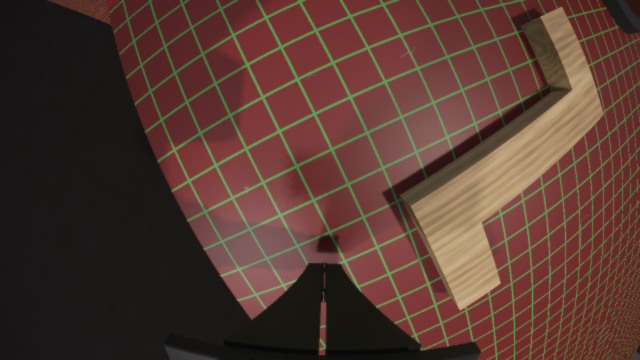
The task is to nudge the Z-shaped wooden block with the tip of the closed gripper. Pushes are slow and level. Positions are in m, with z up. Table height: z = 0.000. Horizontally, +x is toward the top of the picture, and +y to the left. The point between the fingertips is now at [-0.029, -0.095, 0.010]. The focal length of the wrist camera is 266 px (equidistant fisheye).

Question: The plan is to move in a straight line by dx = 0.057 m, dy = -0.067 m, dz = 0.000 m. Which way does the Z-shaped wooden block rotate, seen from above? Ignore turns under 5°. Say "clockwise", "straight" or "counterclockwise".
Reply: clockwise

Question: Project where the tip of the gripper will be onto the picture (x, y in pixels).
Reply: [459, 156]

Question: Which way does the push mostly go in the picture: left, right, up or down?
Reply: right
